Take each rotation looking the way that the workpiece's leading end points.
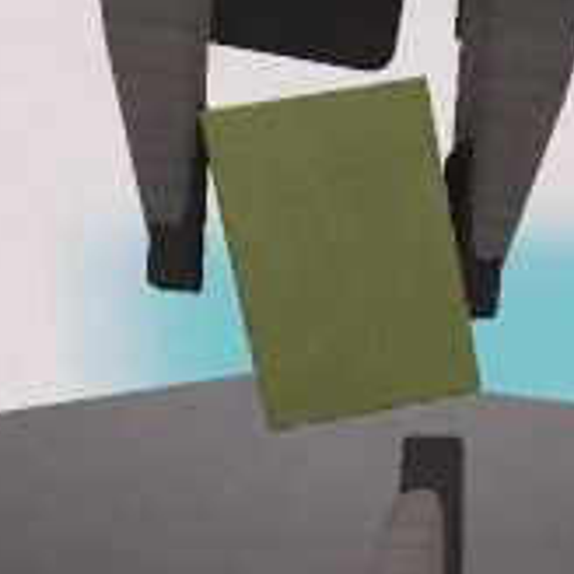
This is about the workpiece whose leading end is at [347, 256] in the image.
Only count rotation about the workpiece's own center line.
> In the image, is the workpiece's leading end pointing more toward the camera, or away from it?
Toward

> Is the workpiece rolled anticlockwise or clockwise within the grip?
Clockwise

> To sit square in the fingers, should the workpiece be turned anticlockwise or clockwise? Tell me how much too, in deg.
16 deg anticlockwise
